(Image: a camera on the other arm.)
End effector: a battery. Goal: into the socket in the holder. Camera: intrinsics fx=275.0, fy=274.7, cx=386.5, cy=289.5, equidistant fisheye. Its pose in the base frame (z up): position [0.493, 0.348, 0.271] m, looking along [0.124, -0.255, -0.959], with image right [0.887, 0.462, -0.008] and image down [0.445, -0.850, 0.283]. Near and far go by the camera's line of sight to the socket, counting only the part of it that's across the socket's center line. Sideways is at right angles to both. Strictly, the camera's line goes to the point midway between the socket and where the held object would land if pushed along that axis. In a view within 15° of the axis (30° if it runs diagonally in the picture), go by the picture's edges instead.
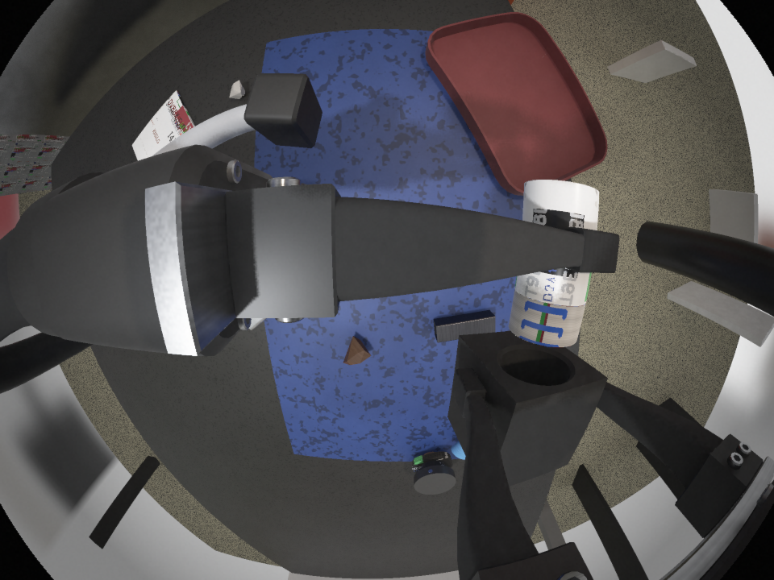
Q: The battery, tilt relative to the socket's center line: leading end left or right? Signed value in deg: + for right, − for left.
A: -1.4
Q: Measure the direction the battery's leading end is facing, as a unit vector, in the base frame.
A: [0.43, -0.90, 0.03]
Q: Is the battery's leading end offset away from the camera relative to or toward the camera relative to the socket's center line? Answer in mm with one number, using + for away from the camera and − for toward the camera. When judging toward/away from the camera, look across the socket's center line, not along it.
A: 0.2
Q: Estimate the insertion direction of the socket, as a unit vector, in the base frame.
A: [0.45, -0.89, 0.02]
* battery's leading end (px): (542, 332)
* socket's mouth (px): (536, 362)
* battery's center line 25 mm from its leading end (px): (555, 262)
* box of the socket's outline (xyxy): [500, 346, 571, 383]
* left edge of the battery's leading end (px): (508, 324)
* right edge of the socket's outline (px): (571, 370)
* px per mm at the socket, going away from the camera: 1.2
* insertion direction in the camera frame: [-0.01, 0.97, 0.26]
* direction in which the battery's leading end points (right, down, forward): [-0.04, 0.97, 0.26]
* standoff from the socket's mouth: 12.0 mm
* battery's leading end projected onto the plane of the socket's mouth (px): (535, 362)
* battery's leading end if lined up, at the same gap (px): (543, 332)
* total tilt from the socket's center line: 1.8°
